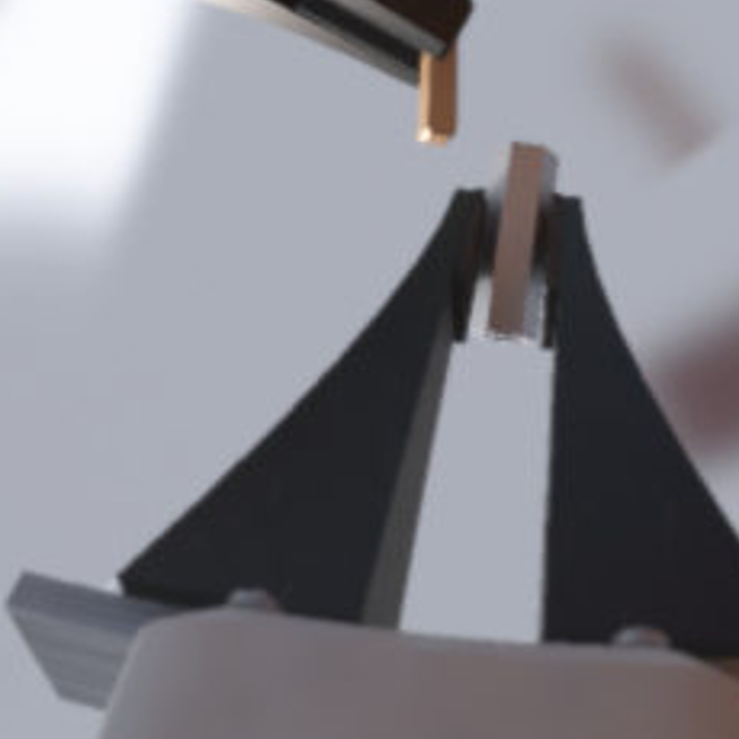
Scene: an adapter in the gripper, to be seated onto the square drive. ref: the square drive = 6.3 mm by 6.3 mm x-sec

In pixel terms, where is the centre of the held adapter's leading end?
[527, 152]

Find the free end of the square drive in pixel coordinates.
[437, 140]

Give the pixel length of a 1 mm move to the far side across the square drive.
2.1

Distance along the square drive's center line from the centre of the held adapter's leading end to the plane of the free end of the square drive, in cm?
0.21 cm

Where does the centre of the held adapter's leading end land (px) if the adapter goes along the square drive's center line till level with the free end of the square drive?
[526, 143]

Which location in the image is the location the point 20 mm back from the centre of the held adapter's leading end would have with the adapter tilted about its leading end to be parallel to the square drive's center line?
[529, 246]

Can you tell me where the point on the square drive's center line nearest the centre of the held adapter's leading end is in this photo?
[437, 149]

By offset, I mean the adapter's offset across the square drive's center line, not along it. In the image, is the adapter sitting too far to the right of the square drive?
Yes

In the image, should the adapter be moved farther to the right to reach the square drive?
No

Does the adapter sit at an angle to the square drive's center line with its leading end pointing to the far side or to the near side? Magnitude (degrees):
5° to the near side

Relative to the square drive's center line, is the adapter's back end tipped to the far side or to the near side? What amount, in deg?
5° to the far side

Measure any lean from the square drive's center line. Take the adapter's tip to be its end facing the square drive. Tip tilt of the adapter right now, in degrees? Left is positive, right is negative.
-8°

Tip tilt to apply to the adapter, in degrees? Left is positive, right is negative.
+8°

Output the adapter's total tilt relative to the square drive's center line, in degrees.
10
